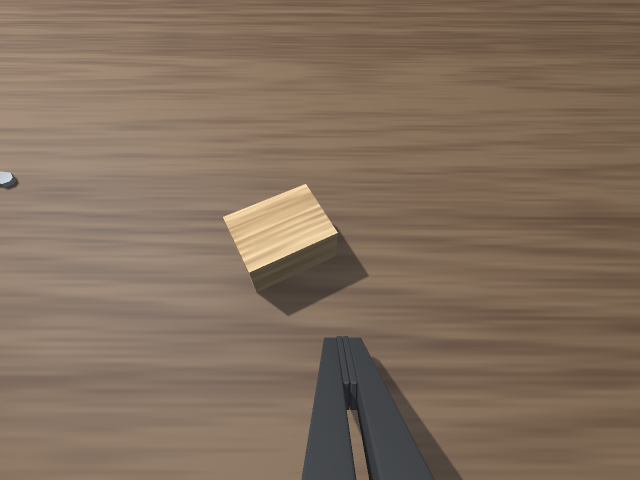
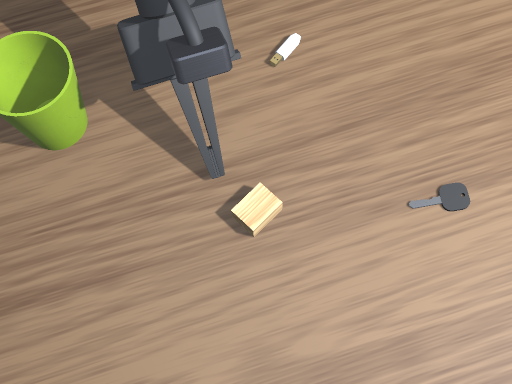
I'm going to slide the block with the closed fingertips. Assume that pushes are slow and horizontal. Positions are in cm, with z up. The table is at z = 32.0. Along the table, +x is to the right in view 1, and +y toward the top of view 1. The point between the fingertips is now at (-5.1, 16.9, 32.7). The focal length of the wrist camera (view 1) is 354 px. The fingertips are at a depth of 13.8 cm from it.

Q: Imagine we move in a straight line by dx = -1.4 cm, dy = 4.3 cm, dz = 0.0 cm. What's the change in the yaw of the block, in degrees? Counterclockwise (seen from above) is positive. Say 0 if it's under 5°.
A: 9
